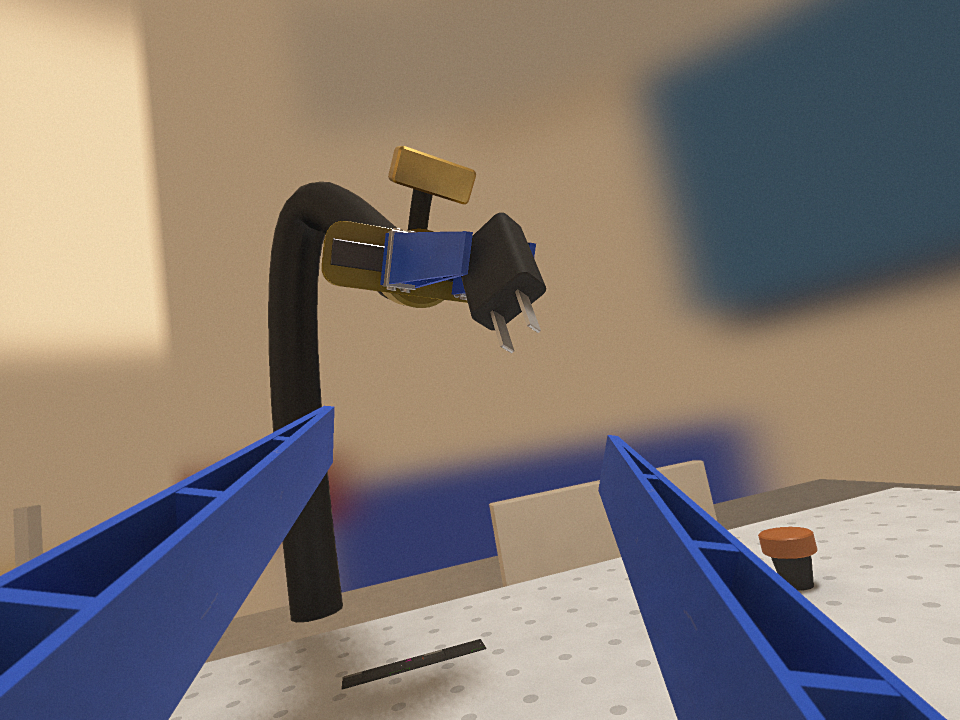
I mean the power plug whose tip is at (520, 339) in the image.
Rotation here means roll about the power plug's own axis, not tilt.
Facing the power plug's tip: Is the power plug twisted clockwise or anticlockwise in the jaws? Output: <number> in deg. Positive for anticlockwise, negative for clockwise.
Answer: -28
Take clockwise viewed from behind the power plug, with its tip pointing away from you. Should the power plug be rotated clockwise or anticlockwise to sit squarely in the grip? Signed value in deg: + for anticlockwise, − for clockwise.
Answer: -28
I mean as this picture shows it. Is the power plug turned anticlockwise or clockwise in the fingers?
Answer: clockwise
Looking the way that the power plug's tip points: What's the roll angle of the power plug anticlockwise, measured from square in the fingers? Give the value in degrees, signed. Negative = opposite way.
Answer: 28
